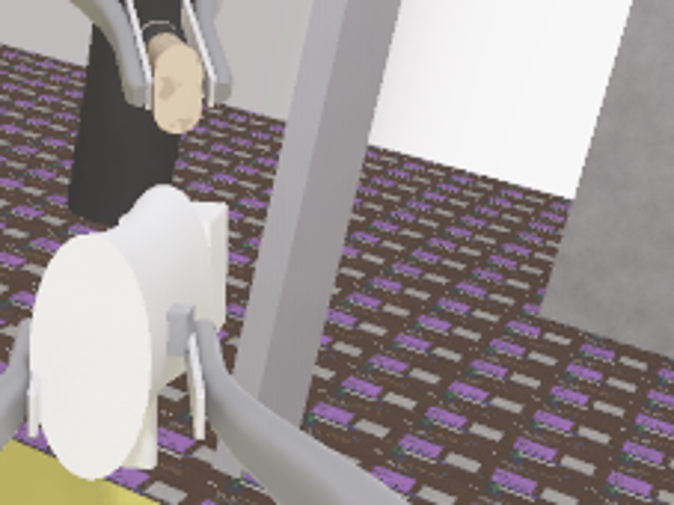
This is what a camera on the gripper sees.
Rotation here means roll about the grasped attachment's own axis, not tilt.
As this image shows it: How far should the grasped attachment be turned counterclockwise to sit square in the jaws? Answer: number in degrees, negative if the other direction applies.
0
